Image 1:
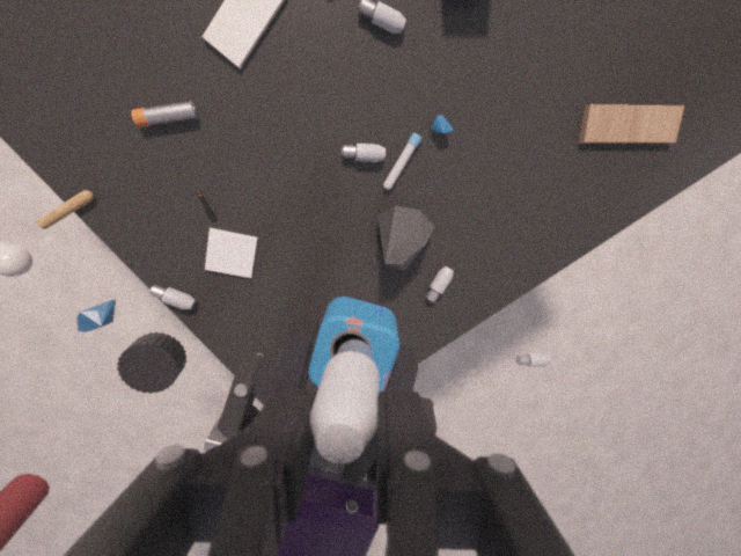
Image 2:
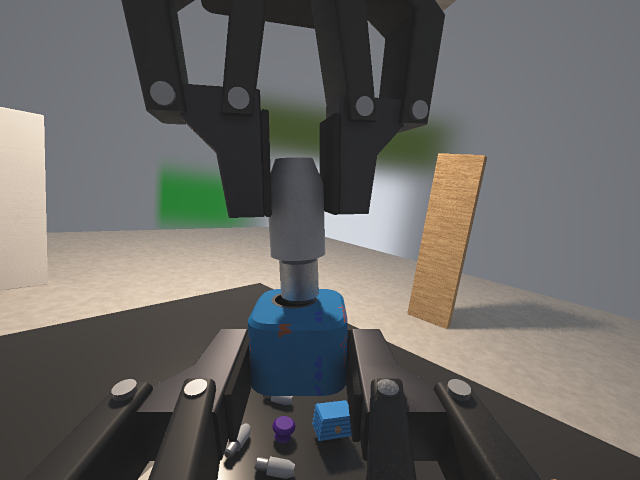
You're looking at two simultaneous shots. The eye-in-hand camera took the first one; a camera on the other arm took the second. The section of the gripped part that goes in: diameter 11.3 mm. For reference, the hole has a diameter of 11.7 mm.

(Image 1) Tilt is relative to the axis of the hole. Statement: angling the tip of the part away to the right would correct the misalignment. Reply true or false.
false

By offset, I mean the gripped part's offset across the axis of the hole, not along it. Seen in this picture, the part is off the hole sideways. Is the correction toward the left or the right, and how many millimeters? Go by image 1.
Toward the left, 1.7 mm

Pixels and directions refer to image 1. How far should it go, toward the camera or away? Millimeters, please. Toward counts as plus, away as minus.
+1.0 mm

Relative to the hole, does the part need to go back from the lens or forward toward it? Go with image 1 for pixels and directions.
Forward toward the lens, 1.0 mm.
